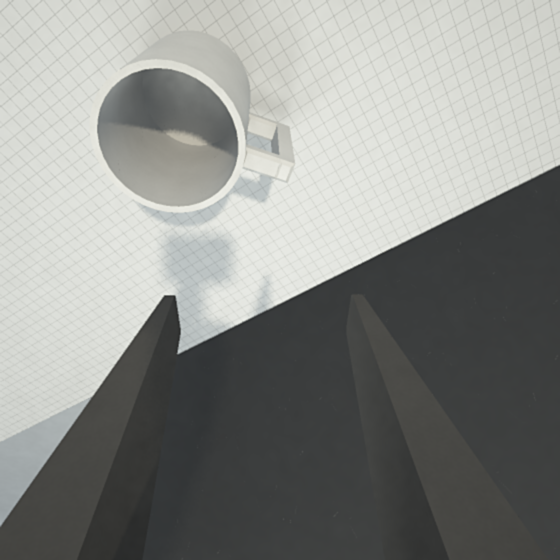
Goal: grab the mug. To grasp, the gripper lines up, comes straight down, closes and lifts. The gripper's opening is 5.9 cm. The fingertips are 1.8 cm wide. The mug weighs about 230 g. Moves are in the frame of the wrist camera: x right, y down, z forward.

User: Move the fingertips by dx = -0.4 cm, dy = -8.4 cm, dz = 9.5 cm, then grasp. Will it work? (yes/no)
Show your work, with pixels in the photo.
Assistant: Open fingertips: (211, 150) and (315, 151)
Their height above the table: 7.4 cm
Way in: clear.
The fingers overlap it by 2.7 cm from their tips.
Width at the pads: 3.9 cm
Once gripped, the pads press on it about 10° from head-on.
Weight: about 230 g
Center of mass: (196, 115), 3.8 cm horizontally from the middle of where it's gripped
The pads can hold that.
Answer: yes

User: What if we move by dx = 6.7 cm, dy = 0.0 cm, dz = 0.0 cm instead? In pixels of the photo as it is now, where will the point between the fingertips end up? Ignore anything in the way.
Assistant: (458, 312)

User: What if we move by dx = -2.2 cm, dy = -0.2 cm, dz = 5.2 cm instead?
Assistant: (219, 299)
